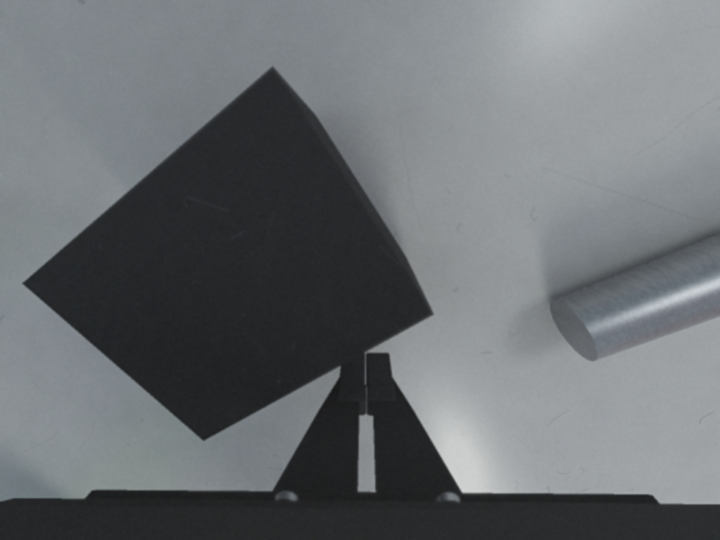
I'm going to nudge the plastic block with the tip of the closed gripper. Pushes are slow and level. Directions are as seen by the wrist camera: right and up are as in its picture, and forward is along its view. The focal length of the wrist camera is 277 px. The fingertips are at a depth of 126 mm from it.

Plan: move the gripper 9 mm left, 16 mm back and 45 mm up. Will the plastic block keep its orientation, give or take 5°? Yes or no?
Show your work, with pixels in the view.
The push goes from (365, 359) to (343, 258).
In the view, it goes mostly up.
The center of mass is at (263, 266). Projected to the push's height, it's at (278, 252).
The push's line passes right of the center of mass.
Pushing up, right of the center of mass, turns it counterclockwise.
Answer: No
